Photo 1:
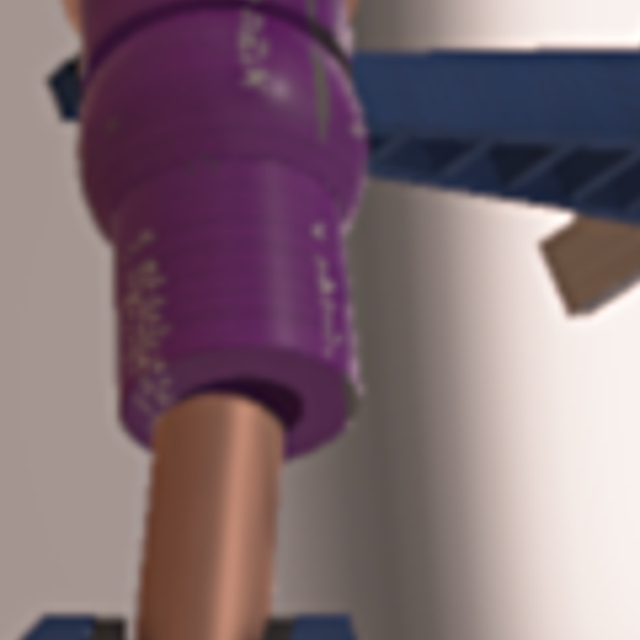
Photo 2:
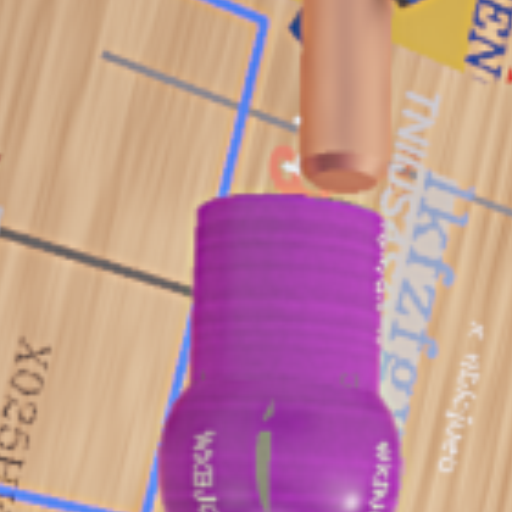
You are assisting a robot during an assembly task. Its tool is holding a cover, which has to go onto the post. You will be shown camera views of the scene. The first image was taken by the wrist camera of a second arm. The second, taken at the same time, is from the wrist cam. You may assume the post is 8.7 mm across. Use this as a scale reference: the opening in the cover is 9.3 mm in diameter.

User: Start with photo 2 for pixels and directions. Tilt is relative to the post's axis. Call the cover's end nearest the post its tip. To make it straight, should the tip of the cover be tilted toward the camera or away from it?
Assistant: The tip should be tilted 7° away from the camera.
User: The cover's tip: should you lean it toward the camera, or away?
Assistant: away
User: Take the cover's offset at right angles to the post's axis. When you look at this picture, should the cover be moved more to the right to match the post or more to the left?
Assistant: right
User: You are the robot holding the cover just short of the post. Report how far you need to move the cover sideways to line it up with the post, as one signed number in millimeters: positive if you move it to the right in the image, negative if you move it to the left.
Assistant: +4.7 mm
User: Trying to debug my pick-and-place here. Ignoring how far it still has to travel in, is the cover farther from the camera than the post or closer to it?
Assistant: Closer
